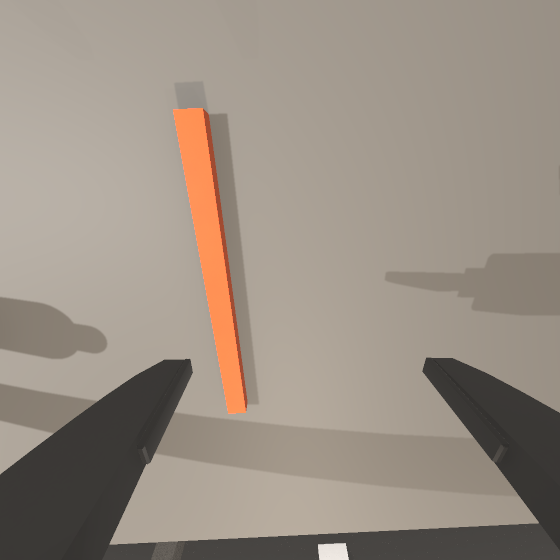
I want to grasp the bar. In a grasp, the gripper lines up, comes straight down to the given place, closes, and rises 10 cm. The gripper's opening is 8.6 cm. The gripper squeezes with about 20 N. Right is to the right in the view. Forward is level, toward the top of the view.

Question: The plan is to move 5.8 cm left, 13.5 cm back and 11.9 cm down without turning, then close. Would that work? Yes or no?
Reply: Yes
